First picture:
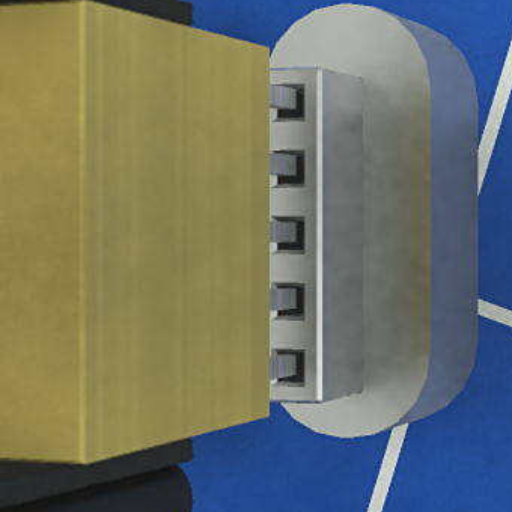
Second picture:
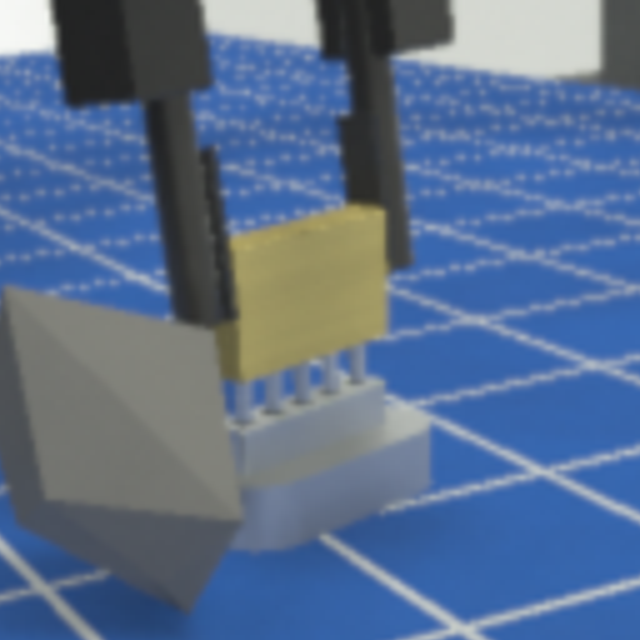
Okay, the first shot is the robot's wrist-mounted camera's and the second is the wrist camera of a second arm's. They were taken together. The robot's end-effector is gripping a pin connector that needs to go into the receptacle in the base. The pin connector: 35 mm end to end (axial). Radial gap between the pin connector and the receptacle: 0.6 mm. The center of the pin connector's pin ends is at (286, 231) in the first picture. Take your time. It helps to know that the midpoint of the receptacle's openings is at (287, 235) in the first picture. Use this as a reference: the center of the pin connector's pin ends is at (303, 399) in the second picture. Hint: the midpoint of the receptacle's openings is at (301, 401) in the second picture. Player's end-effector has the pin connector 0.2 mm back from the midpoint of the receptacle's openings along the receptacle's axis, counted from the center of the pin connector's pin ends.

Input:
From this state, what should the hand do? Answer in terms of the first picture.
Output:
It's lined up and straight, so push it straight in.
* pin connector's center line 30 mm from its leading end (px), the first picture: (82, 231)
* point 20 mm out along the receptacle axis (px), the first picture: (164, 235)
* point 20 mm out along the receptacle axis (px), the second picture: (297, 302)
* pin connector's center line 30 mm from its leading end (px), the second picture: (296, 250)
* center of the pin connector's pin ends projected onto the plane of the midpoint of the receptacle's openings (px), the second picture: (303, 400)
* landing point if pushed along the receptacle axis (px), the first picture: (287, 231)
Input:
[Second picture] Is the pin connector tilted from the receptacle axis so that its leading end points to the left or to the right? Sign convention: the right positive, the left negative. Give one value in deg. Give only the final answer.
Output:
0
